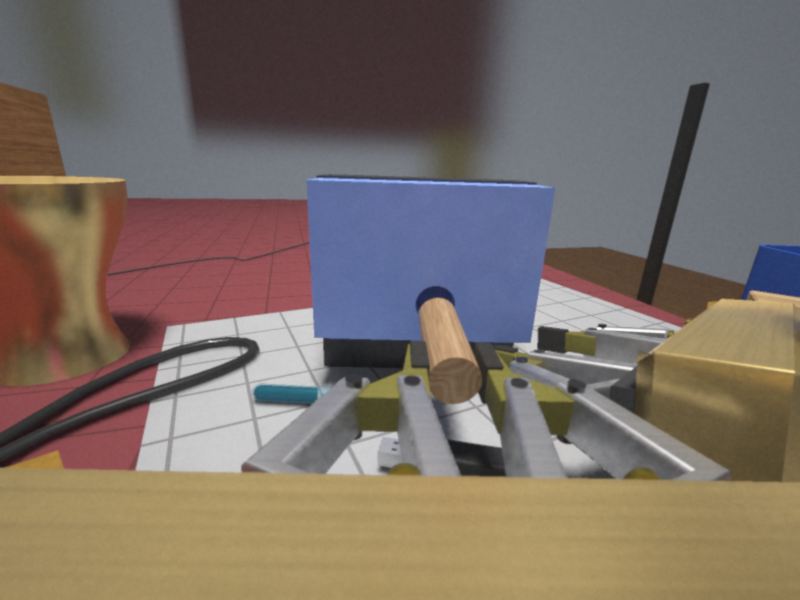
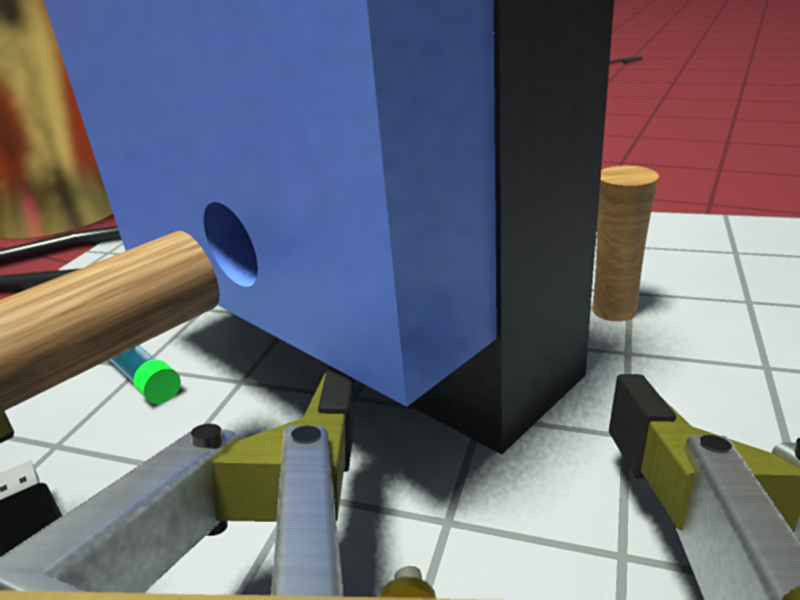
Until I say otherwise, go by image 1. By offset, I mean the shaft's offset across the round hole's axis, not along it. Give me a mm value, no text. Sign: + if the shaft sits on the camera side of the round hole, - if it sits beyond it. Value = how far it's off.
-1.9
